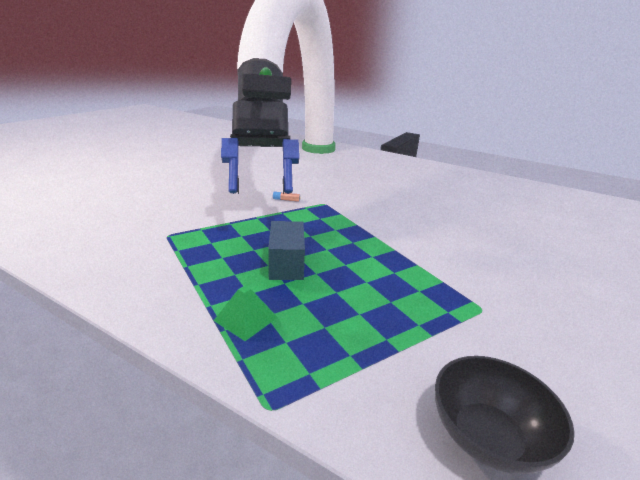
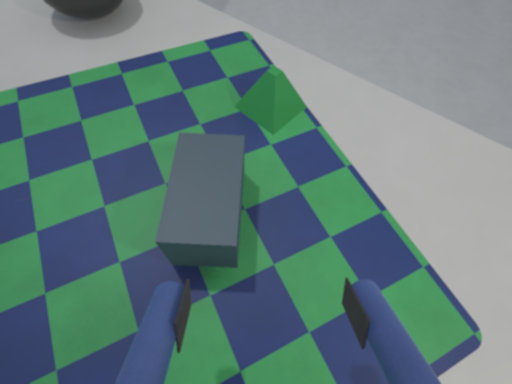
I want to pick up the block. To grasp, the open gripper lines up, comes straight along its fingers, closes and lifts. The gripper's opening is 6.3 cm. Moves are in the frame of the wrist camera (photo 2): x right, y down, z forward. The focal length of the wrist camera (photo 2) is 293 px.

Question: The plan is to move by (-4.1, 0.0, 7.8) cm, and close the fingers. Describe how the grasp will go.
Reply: It's held firmly, and lifts cleanly.
